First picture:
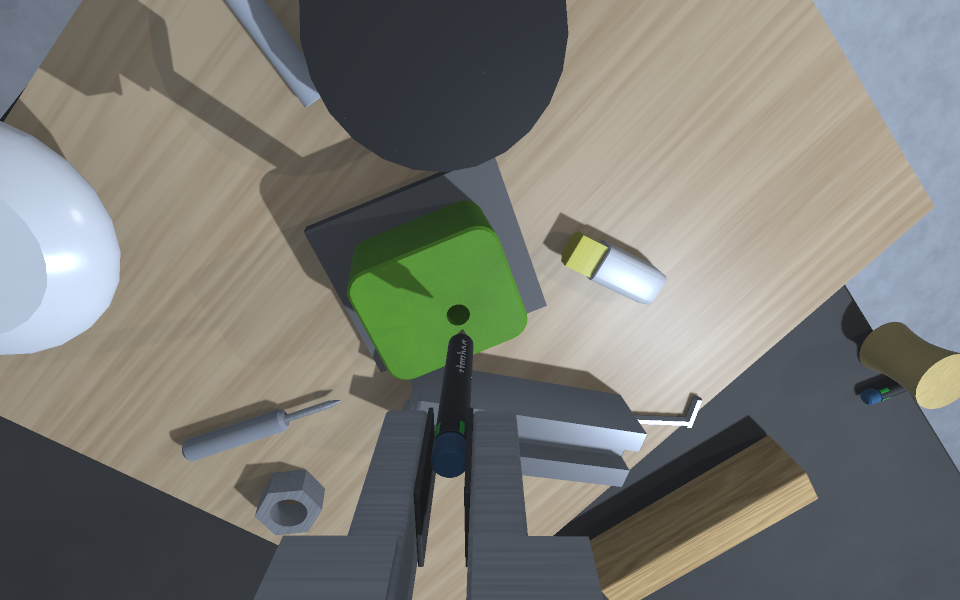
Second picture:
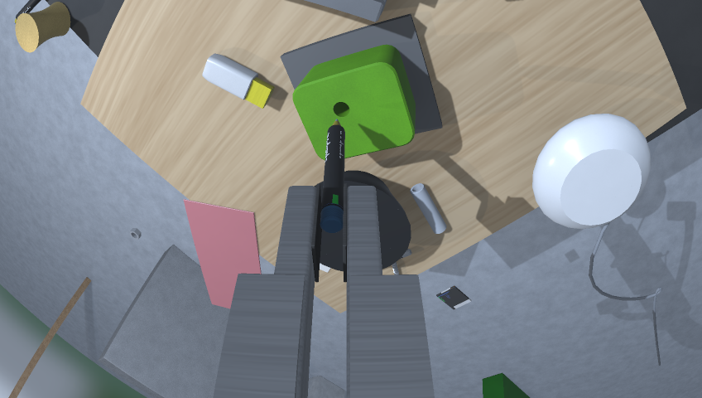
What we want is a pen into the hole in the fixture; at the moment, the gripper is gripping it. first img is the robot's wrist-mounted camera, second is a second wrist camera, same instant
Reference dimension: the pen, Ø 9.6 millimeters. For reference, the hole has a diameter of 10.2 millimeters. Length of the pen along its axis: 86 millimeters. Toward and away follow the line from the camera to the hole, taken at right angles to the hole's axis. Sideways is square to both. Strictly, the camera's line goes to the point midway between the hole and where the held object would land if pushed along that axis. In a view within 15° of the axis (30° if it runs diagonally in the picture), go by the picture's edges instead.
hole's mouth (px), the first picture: (458, 315)
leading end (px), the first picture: (462, 330)
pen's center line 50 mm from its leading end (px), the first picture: (456, 393)
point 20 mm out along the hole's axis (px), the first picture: (464, 337)
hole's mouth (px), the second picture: (341, 109)
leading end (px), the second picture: (336, 119)
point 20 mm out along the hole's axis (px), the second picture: (335, 123)
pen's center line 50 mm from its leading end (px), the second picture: (334, 172)
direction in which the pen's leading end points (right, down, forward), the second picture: [0.00, -0.66, 0.75]
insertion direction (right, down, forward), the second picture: [0.16, -0.60, 0.78]
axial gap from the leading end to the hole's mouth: 0.0144 m
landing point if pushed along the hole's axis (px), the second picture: (341, 109)
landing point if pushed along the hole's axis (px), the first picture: (458, 314)
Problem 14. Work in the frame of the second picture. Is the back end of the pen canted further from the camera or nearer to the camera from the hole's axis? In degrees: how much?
0°
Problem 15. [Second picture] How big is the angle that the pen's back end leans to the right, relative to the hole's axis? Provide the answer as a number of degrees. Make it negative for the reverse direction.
10
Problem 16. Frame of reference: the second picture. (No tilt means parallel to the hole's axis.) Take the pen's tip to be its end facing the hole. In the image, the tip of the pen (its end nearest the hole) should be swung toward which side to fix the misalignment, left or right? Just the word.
right
